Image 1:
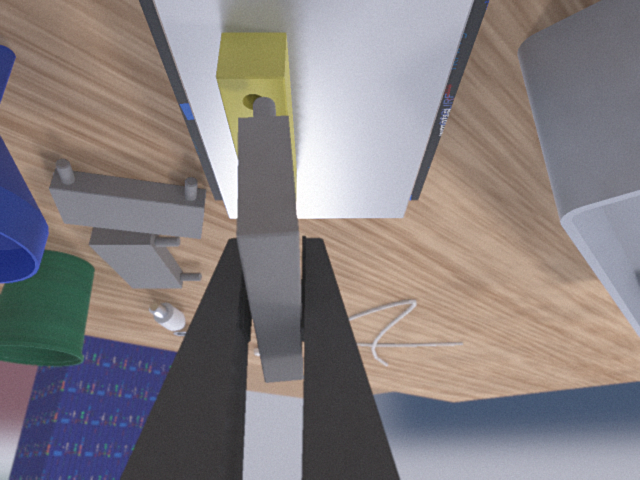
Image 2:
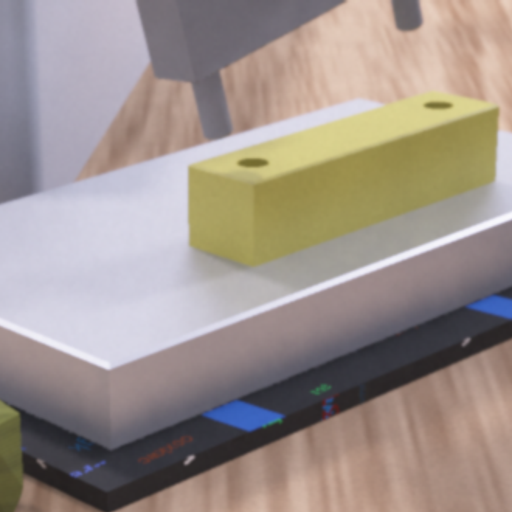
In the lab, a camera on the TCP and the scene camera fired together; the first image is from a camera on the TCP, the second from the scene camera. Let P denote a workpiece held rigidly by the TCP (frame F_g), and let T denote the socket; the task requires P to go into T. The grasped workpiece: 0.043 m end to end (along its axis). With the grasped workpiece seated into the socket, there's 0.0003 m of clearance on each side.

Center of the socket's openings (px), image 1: [264, 161]
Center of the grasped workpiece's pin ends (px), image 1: [271, 181]
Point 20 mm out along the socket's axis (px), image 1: [260, 224]
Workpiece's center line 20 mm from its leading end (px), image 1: [273, 240]
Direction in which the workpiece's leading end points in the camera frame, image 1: [-0.10, -0.78, 0.62]
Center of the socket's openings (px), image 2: [349, 132]
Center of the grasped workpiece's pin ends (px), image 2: [318, 80]
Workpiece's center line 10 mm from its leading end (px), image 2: [306, 24]
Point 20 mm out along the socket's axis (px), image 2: [351, 17]
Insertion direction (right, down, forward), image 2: [0.04, 0.92, 0.39]
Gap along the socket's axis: 9.9 mm
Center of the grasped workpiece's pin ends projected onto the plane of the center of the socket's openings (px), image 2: [317, 136]
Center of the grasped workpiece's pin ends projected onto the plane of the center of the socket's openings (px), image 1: [272, 150]
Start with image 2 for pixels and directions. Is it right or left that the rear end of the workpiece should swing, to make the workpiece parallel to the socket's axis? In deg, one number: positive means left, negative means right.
-12
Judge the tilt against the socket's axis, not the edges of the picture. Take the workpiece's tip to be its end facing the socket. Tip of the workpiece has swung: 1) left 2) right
2
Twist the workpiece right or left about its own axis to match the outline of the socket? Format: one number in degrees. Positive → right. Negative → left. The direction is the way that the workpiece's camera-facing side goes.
2
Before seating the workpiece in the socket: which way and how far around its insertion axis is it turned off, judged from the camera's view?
clockwise 2°
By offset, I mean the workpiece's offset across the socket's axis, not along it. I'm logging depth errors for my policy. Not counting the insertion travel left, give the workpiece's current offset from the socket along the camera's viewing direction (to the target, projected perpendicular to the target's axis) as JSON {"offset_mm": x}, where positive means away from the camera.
{"offset_mm": -2.0}
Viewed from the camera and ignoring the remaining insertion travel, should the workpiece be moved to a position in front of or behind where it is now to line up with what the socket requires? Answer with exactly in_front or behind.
behind
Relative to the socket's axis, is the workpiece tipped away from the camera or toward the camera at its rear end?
Toward
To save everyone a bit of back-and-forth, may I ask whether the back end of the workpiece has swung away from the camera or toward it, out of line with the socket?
Toward
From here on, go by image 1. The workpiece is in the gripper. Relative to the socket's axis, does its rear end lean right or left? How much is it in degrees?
4 degrees right
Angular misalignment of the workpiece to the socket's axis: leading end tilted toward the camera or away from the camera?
Away
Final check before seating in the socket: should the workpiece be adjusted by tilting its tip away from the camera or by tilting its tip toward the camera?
It should be adjusted by tilting its tip 12° toward the camera.
